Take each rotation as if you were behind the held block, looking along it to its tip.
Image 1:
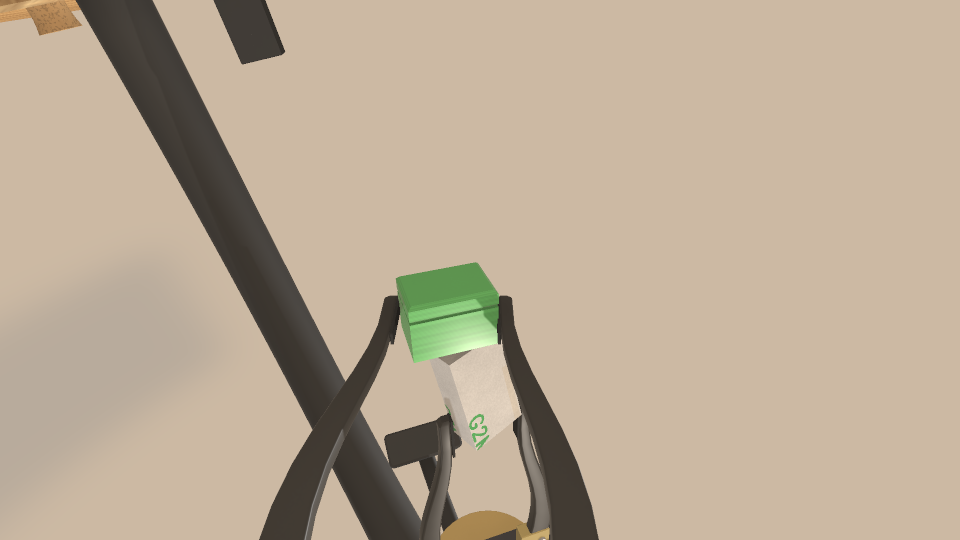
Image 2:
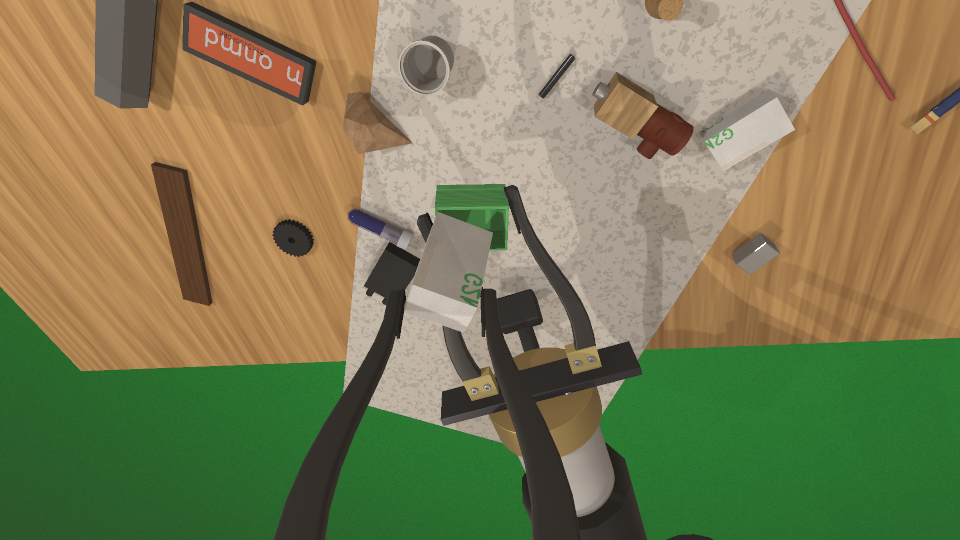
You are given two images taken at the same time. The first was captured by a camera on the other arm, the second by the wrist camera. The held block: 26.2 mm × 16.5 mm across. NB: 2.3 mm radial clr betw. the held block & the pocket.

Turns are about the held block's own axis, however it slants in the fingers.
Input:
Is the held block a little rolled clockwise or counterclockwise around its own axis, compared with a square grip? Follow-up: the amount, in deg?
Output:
Clockwise, 20°
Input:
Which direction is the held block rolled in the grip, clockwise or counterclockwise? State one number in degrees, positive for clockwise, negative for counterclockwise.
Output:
20
